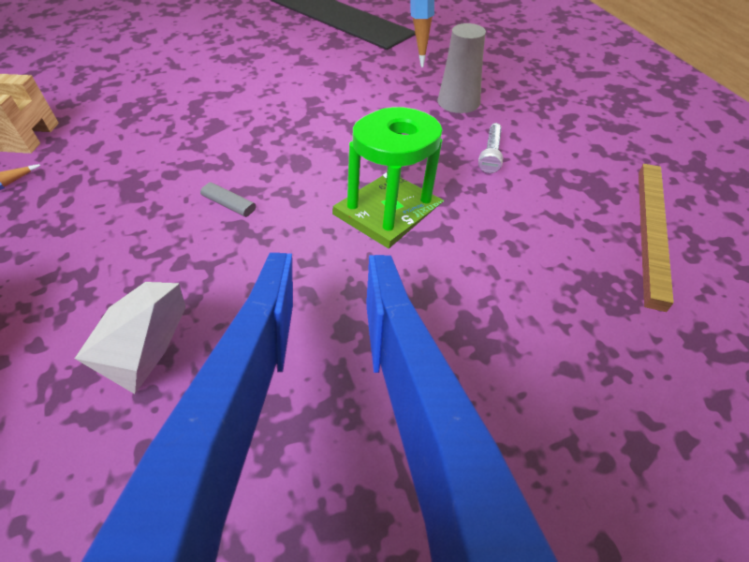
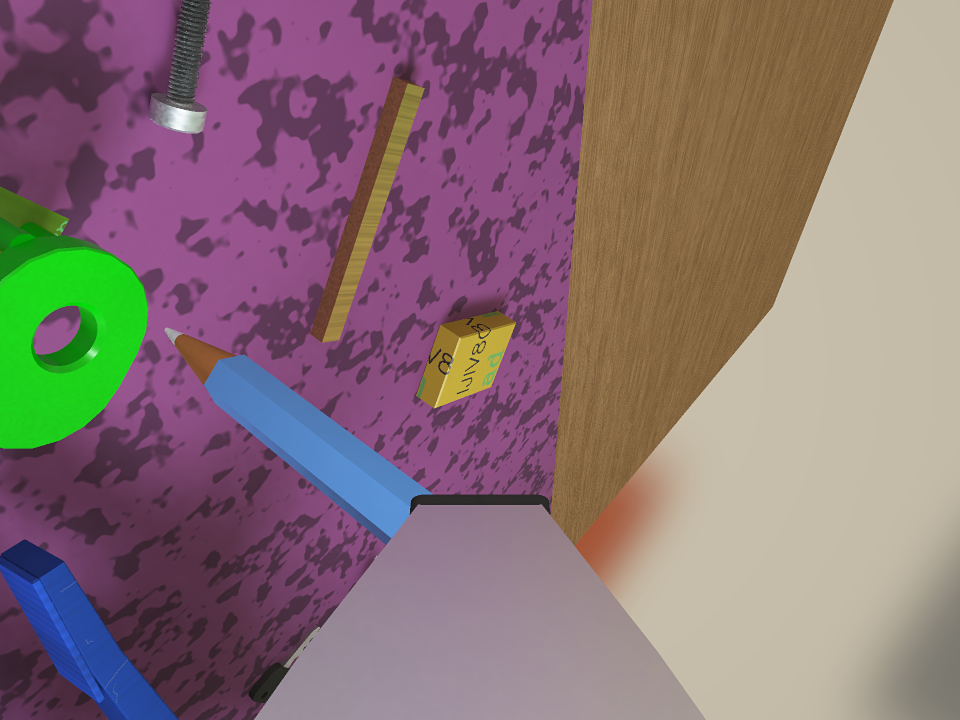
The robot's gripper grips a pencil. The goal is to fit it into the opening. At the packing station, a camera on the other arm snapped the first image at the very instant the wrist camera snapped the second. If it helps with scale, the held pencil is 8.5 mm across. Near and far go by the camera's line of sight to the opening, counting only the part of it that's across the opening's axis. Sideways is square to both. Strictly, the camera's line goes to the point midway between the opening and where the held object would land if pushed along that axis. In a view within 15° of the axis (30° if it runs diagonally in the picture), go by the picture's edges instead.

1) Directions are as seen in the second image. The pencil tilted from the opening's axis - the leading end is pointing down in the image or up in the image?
up
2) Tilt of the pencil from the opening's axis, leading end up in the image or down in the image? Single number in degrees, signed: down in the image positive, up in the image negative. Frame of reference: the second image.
-5
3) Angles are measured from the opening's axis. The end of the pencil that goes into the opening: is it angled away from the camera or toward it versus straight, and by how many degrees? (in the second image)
Away from the camera, 6°
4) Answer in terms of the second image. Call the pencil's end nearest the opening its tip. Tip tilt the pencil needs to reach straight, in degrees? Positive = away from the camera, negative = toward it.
-6°
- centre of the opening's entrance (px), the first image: (403, 126)
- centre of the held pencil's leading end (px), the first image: (422, 66)
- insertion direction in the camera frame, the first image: [-0.06, 0.70, 0.71]
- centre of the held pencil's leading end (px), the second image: (167, 329)
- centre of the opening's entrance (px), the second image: (70, 338)
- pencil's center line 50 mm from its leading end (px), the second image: (368, 487)
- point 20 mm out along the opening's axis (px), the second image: (141, 385)
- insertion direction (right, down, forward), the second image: [-0.81, -0.40, 0.42]
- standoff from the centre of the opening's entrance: 20.9 mm
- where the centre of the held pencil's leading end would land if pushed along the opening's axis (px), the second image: (90, 283)
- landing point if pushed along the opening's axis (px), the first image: (415, 116)
